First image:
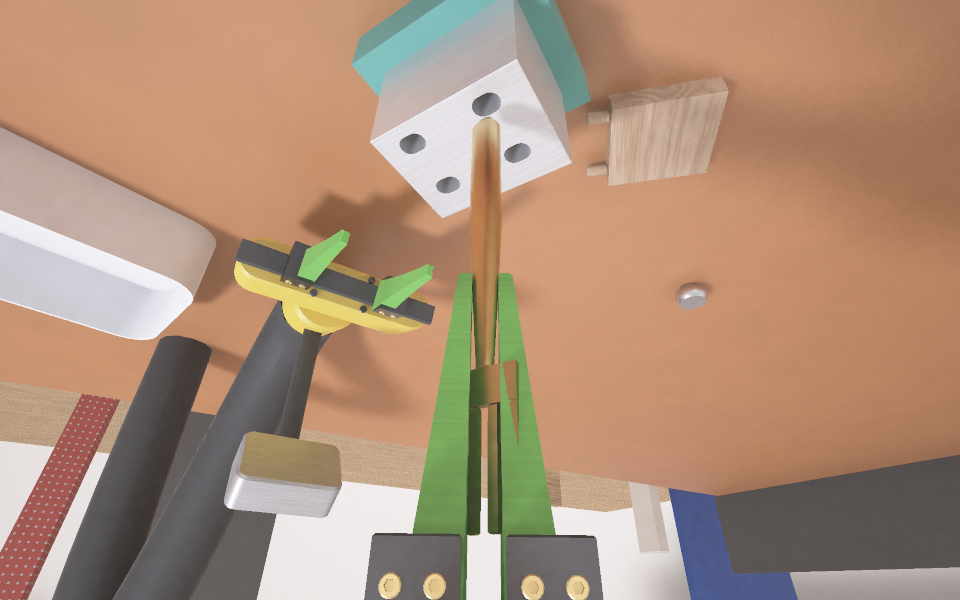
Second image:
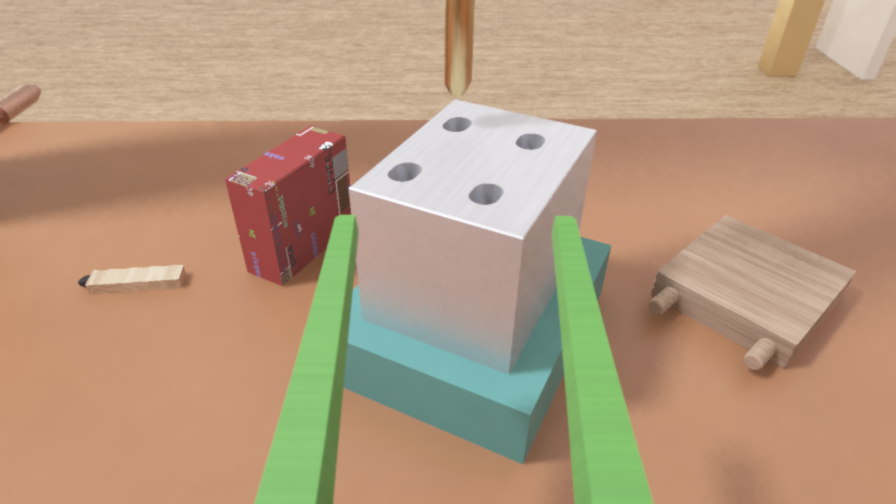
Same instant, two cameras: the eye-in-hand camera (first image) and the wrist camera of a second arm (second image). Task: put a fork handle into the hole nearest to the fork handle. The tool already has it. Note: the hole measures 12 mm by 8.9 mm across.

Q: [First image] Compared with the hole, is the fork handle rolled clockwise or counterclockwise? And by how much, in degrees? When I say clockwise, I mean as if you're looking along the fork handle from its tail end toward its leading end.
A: 0°

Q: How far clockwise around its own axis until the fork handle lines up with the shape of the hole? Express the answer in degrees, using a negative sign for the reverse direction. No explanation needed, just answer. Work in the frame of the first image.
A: 0

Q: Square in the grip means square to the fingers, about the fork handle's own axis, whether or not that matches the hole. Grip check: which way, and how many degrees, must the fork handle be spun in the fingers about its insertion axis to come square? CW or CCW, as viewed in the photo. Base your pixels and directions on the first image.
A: CW 30°

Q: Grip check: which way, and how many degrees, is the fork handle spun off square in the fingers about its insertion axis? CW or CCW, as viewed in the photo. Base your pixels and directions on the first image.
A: CCW 30°

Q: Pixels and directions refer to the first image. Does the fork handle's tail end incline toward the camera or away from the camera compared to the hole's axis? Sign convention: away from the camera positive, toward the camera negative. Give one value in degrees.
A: 0

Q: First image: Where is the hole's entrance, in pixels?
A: (486, 104)

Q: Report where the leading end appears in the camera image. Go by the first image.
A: (486, 123)

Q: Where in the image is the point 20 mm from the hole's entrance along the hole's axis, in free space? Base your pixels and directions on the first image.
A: (486, 137)

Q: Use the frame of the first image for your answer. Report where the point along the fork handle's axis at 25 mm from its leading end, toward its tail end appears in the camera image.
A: (485, 168)

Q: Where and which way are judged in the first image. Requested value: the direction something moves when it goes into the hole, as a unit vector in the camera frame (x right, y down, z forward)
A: [0.01, -0.84, 0.55]

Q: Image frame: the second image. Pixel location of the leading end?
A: (457, 92)

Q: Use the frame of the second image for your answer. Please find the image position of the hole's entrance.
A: (457, 124)

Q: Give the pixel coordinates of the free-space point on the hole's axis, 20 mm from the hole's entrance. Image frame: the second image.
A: (458, 67)

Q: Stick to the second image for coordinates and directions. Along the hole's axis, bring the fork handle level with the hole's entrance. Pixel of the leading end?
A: (457, 124)

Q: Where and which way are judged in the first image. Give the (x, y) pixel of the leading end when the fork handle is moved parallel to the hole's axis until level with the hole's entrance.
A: (486, 104)
